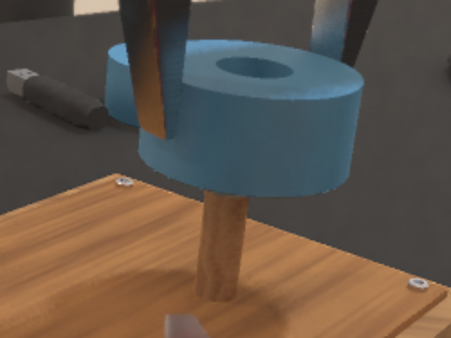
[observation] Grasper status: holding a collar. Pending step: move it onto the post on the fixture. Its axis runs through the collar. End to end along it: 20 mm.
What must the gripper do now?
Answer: Shift the collar 2.6 mm left. Then slide it straight on.

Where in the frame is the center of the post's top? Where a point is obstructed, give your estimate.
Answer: (227, 189)

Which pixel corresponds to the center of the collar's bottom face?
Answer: (243, 159)

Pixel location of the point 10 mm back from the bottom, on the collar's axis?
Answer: (249, 114)

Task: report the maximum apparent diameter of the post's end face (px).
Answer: 44 px

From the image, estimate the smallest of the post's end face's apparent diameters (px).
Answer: 15 px

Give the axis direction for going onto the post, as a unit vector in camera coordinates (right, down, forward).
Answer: [-0.10, 0.92, 0.39]

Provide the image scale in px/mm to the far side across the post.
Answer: 1.6

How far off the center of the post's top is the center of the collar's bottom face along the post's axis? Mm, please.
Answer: 7.8 mm

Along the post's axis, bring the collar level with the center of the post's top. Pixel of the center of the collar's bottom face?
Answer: (239, 194)
